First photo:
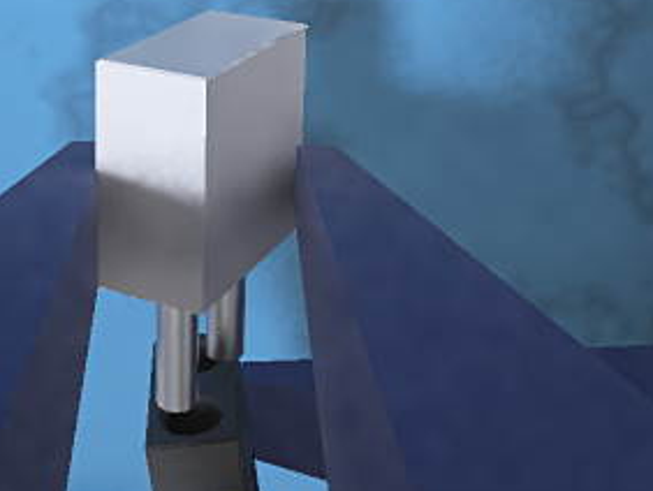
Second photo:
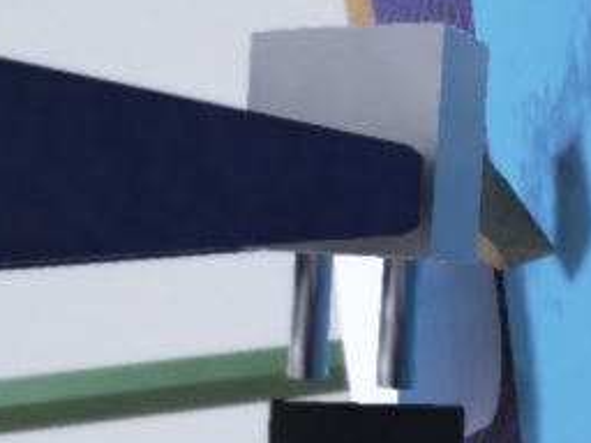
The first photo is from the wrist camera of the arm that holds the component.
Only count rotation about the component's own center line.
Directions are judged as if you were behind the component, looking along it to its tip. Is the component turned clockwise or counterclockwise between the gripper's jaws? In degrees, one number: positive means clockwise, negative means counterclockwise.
28
